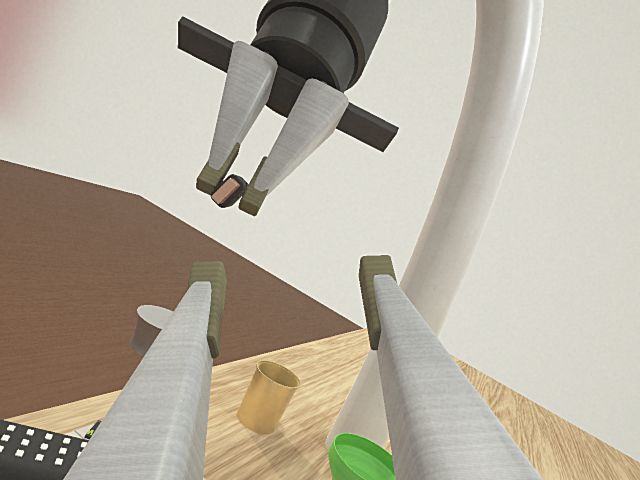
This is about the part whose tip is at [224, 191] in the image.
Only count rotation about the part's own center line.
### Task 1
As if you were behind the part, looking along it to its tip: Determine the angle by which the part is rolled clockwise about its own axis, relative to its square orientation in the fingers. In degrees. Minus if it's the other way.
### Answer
-20
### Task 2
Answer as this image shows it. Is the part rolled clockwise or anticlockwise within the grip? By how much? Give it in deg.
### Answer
20° clockwise
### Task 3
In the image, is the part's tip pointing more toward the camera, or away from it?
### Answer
Toward
